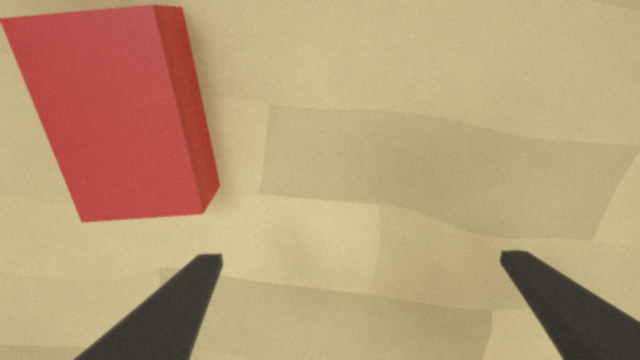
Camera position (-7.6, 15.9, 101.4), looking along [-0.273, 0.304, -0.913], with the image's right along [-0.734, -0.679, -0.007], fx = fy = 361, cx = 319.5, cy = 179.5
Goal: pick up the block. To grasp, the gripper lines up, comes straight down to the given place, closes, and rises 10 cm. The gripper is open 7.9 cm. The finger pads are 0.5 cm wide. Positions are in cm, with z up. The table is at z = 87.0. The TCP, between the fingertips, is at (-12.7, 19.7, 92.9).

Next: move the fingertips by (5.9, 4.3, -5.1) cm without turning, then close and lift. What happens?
It's held firmly, and lifts cleanly.

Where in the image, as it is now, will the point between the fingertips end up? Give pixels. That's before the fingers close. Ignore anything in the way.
(170, 163)

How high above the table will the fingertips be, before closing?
0.8 cm

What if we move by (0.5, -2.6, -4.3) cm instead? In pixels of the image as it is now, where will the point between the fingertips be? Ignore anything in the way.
(389, 137)

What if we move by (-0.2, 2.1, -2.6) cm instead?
(317, 251)

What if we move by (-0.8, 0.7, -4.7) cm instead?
(351, 209)

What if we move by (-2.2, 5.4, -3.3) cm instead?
(300, 315)
